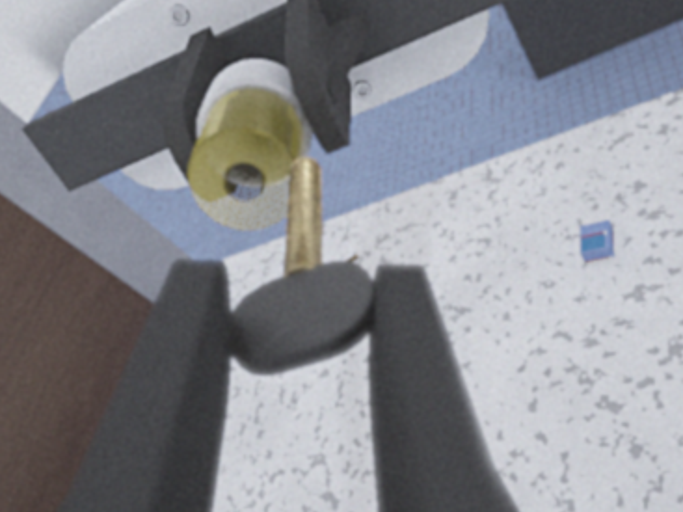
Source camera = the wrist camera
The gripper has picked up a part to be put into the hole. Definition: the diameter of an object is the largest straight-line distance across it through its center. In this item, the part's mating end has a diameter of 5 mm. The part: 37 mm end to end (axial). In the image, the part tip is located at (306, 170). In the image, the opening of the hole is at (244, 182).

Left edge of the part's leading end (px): (290, 168)
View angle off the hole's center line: 26 deg
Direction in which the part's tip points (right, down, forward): [-0.04, -0.68, 0.73]
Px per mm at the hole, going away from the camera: 5.9
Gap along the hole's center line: 0.5 mm
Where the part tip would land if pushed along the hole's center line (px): (306, 169)
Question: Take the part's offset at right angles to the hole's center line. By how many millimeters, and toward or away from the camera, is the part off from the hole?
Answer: 3.8 mm toward the camera.
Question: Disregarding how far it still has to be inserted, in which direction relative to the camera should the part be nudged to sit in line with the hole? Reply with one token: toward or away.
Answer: away
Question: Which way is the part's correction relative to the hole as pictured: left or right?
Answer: Left
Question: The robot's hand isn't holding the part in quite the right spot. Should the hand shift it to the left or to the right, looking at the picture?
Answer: It should shift it to the left.
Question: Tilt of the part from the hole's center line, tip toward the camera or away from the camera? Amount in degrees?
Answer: Toward, 8 deg
